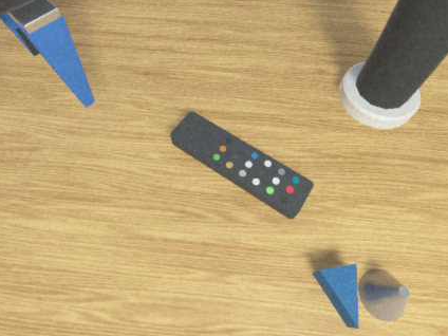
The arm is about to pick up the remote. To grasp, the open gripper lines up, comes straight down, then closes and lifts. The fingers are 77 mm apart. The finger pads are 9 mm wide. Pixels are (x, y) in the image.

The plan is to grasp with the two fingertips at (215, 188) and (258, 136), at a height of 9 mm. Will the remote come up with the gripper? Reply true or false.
true
